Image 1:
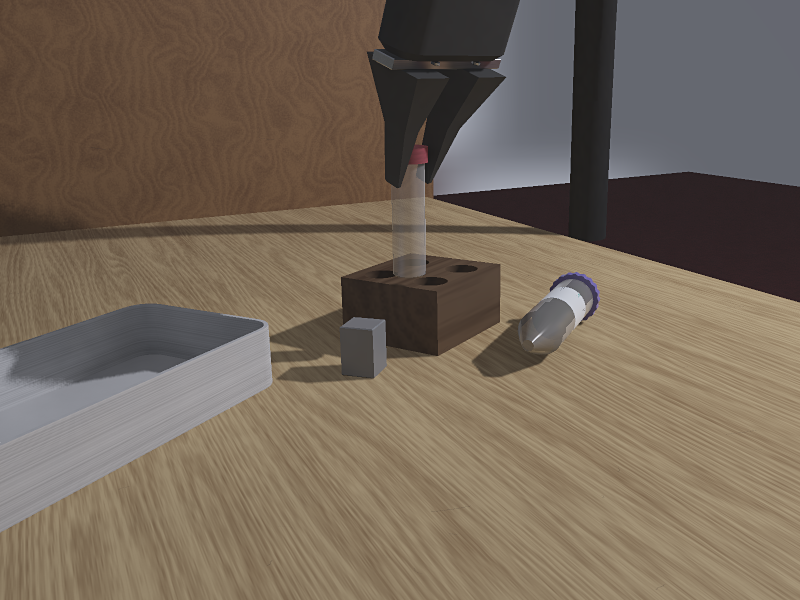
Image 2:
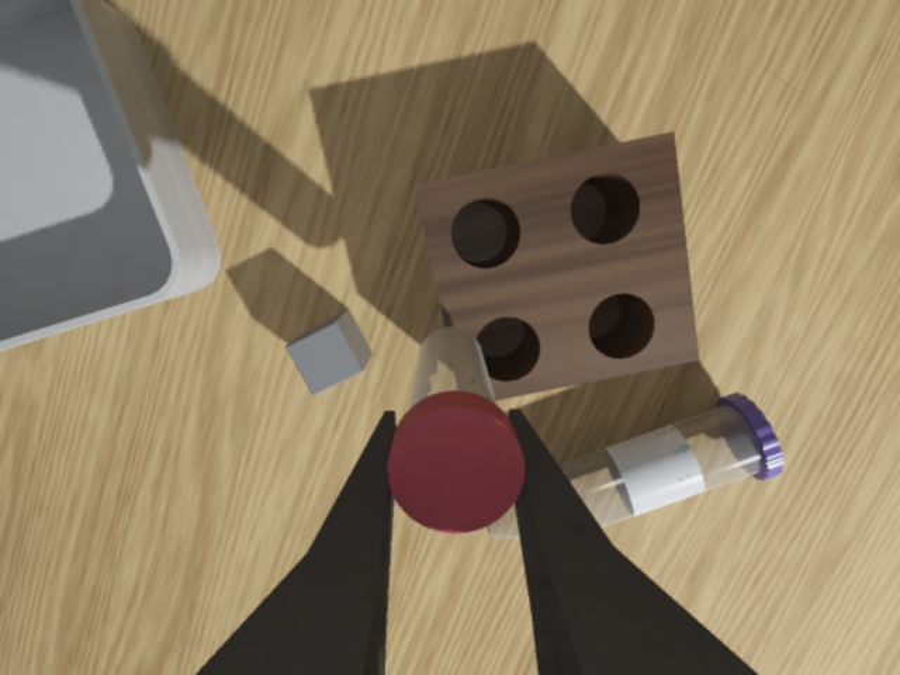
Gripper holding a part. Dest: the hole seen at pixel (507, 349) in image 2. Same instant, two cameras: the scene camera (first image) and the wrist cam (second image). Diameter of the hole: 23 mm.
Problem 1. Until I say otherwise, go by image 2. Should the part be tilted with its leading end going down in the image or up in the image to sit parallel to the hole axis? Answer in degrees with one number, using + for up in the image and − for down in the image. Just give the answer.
-1

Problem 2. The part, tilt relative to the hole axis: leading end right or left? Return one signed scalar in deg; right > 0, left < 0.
1

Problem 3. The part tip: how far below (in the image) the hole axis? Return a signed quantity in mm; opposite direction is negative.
0.6

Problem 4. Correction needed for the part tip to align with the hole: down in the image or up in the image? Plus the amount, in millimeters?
up, 0.6 mm
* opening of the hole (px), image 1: (430, 281)
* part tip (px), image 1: (409, 274)
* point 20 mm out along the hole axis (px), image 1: (429, 251)
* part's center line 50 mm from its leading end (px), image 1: (408, 197)
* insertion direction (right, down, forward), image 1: [0.03, 0.96, 0.27]
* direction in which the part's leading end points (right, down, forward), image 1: [0.02, 0.96, 0.29]
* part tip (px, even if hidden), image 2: (450, 357)
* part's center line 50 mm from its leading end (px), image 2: (453, 411)
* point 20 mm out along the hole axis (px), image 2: (515, 363)
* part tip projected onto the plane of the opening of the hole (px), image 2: (449, 351)
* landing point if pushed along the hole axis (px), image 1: (409, 287)
